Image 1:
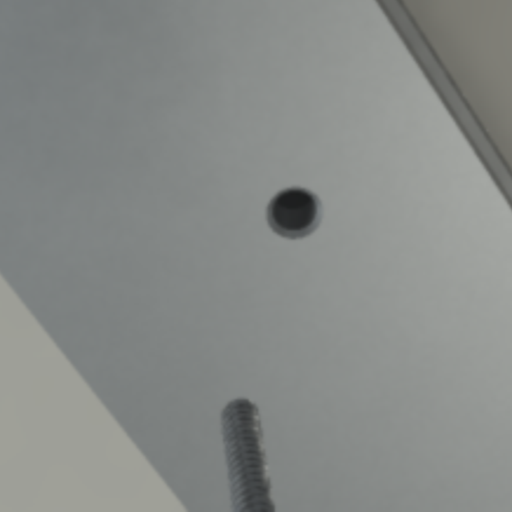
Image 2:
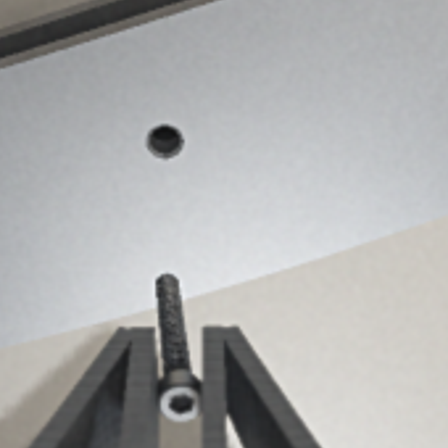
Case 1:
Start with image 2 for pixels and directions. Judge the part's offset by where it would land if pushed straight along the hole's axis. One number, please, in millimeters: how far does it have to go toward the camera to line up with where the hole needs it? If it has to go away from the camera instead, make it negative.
+5 mm
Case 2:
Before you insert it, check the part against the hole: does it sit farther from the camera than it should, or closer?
Farther
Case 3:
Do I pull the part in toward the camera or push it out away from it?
Pull it in toward the camera, 5 mm.
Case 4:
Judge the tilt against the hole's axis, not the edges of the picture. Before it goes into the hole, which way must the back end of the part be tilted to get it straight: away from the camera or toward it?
The back end must be tilted 5° away from the camera.
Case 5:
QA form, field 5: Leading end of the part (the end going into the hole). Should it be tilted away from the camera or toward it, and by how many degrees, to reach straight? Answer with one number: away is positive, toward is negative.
-5°
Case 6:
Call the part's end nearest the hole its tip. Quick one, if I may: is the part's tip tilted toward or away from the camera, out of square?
Away
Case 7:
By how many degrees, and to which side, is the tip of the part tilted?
3° to the left
